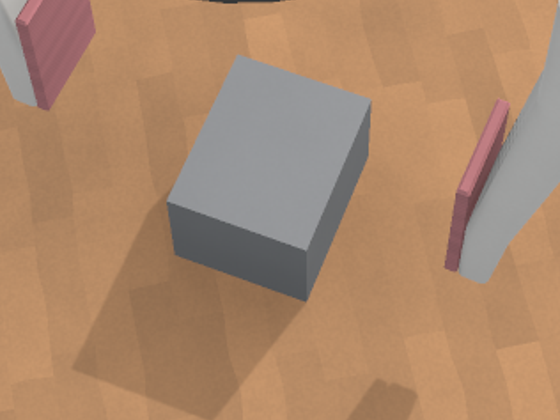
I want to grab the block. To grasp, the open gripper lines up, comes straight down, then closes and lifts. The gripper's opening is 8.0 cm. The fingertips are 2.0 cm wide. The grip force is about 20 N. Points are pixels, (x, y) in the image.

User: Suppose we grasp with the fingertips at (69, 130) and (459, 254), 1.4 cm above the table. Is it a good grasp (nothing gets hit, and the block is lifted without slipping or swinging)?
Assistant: Yes
